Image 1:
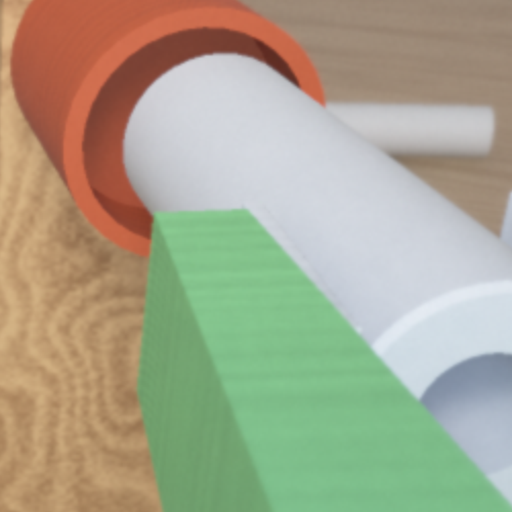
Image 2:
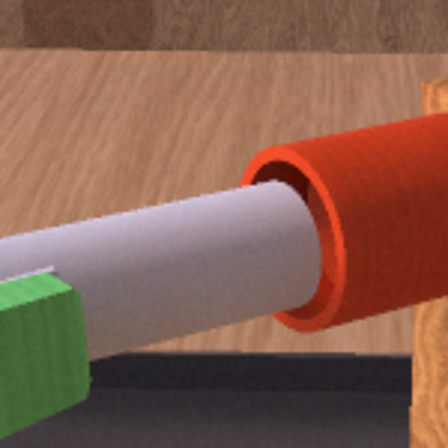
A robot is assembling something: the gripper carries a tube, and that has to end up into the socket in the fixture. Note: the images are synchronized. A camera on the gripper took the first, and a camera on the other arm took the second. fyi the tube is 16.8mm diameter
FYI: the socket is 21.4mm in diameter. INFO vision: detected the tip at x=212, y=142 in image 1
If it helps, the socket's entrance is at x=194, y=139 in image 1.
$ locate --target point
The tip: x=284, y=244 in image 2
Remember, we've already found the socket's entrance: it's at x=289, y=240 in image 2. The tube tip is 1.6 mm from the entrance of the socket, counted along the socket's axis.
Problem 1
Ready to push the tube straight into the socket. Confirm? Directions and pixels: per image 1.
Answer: Yes. It's lined up and straight, so slide it straight in.
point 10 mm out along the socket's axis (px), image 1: x=225, y=171
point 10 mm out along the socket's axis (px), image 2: x=225, y=255
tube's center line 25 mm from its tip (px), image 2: x=117, y=283
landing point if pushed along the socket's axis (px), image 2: x=294, y=242
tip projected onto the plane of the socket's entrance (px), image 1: x=207, y=137
